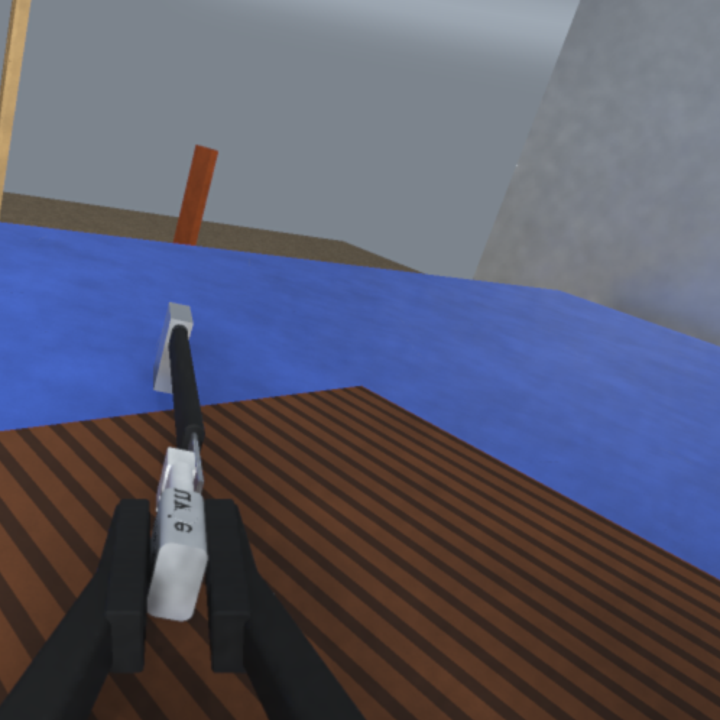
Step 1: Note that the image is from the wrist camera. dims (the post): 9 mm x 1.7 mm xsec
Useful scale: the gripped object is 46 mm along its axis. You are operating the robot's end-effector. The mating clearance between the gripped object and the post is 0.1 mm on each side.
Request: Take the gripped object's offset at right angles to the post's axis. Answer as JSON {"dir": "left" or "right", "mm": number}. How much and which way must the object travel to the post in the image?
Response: {"dir": "right", "mm": 5.6}
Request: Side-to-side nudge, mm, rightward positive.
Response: 5.6 mm
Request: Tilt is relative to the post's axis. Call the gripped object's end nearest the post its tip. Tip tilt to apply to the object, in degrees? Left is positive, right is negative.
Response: +2°
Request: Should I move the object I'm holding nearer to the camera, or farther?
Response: I should move it farther.
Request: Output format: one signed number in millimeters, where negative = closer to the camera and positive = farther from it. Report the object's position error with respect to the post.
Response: -11.0
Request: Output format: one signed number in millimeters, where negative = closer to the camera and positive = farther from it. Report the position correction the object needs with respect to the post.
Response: 11.0
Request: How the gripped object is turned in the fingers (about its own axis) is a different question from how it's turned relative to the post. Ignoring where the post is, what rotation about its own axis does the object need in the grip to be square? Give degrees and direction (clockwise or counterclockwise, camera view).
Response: 13° counterclockwise
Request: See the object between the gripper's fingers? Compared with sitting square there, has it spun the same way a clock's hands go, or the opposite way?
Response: It has spun the same way as a clock's hands, by 13°.
